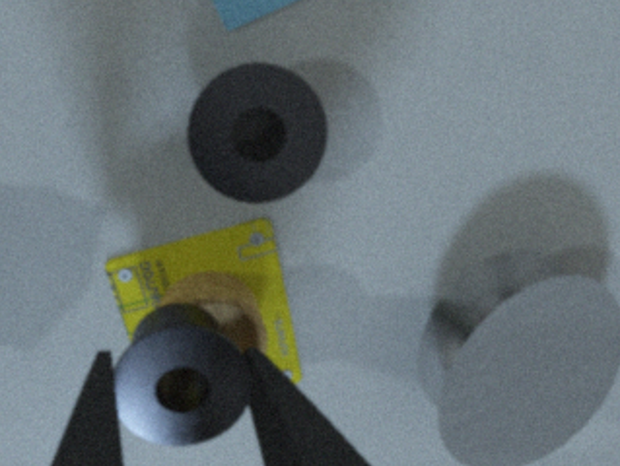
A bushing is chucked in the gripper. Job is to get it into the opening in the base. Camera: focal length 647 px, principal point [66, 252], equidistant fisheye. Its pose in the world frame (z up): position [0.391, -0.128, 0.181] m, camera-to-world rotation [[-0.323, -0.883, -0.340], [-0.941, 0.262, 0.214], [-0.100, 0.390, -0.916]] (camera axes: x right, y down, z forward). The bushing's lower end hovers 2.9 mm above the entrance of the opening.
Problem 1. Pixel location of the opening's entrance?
[213, 346]

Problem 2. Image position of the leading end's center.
[178, 344]

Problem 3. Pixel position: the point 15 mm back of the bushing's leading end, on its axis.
[180, 372]

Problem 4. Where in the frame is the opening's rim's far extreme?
[217, 383]

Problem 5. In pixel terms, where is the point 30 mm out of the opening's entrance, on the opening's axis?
[224, 407]

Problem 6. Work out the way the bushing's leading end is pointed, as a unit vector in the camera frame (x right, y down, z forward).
[0.11, -0.36, 0.93]

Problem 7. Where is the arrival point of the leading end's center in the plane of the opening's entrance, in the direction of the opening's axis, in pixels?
[177, 339]

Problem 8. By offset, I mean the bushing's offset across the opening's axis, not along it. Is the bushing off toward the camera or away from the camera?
toward the camera

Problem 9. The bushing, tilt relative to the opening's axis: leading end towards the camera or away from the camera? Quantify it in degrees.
2° away

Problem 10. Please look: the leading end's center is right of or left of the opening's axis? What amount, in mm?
10 mm left

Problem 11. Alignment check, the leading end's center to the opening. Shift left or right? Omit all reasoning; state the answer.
Right

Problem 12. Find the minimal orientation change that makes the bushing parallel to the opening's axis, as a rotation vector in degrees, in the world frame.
[0, -2, 0]

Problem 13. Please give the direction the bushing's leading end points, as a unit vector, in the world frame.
[-0.03, 0.00, -1.00]

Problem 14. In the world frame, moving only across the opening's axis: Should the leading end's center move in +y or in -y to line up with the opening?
-y

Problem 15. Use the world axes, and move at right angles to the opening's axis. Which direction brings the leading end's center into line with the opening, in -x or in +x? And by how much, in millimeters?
5 mm -x
